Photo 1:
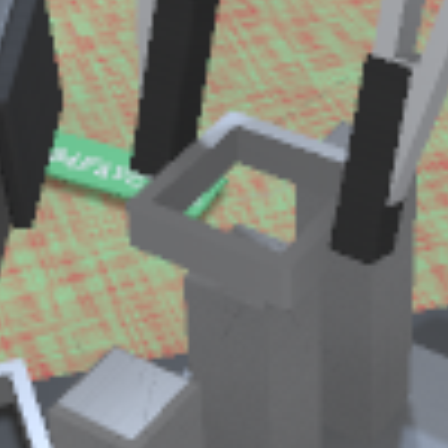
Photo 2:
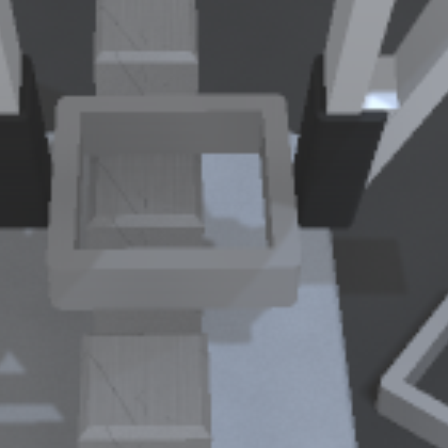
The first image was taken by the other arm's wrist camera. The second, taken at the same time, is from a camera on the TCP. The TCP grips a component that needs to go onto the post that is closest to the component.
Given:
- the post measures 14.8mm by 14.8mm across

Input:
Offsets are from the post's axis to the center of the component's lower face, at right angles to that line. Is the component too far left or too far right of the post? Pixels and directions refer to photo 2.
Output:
right
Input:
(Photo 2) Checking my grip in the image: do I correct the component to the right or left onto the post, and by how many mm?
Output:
Left, 3.4 mm
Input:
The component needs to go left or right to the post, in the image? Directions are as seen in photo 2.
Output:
Left
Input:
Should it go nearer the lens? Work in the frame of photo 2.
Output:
No
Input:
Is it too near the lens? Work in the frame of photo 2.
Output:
Yes
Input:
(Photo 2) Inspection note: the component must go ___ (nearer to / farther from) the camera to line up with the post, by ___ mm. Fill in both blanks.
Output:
Farther from, 7.4 mm
